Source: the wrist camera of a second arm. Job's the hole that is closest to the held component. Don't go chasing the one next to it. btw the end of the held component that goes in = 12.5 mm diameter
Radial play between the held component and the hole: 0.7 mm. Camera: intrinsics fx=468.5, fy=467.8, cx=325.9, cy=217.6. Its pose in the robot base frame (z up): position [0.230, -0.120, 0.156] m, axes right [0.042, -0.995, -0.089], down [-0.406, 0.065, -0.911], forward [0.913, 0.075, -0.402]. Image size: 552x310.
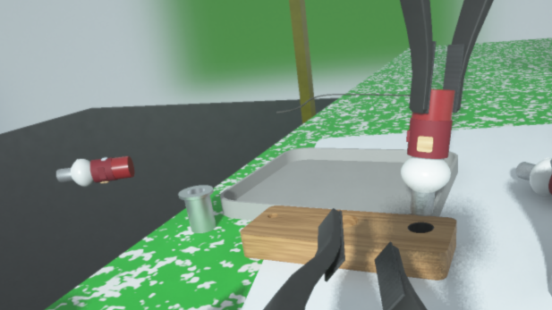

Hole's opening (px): (420, 227)
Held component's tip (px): (421, 213)
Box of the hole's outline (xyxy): [408, 222, 433, 232]
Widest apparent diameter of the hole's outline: 25 px
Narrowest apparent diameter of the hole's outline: 10 px
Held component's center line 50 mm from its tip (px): (430, 121)
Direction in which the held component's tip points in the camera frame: [-0.04, 0.95, 0.30]
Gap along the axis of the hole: 10 mm
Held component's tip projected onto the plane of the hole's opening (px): (421, 229)

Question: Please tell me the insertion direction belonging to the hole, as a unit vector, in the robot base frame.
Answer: [0.00, 0.00, -1.00]

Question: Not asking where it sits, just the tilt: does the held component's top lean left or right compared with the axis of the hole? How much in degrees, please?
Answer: Right, 6 degrees

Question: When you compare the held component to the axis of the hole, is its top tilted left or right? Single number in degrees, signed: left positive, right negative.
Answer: -6

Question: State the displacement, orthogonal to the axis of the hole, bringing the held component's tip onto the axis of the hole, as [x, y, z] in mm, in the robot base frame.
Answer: [2.4, -0.1, 0.0]

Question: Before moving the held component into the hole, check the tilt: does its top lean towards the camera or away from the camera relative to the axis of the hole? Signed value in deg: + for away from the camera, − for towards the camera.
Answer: 8

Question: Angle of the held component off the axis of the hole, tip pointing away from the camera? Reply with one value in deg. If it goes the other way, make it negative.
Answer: -8

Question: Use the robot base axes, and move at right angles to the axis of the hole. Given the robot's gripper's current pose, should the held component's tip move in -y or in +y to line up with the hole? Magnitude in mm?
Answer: 0 mm
